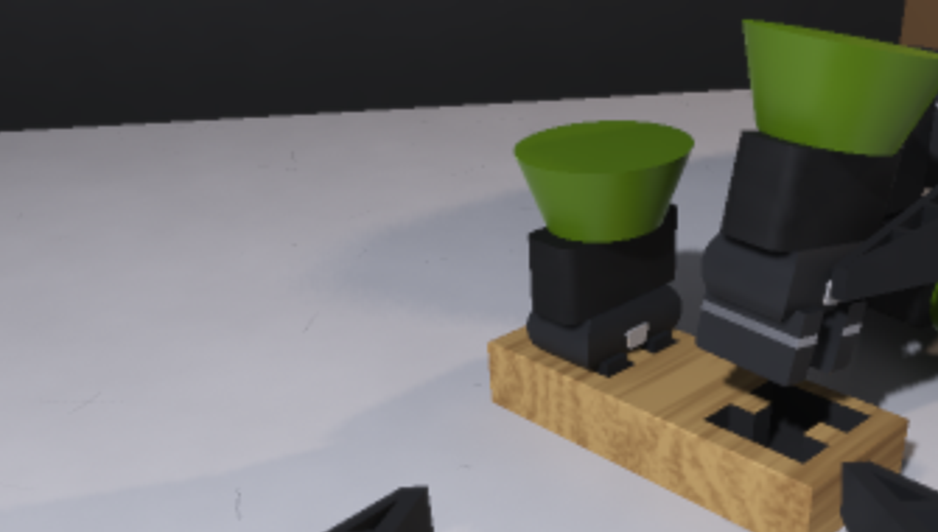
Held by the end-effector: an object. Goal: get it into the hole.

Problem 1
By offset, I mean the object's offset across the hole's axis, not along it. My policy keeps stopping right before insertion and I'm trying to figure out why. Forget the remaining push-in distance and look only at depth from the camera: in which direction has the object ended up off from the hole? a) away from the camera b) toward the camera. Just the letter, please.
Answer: b

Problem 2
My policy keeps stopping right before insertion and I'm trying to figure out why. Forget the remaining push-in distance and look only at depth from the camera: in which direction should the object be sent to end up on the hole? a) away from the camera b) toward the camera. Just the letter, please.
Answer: a

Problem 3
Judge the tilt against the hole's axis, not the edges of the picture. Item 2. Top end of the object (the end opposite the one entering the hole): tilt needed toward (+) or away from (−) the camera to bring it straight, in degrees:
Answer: 9°

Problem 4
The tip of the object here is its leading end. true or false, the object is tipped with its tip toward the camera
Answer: true

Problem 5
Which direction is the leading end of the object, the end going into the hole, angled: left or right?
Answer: left

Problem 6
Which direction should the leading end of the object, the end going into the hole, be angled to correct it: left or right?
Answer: right

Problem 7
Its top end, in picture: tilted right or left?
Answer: right

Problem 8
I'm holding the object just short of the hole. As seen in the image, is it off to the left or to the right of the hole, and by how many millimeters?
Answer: To the left, 5.8 mm

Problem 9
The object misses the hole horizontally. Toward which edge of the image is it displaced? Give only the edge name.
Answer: left

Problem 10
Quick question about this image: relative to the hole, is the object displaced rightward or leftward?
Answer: It's displaced leftward.
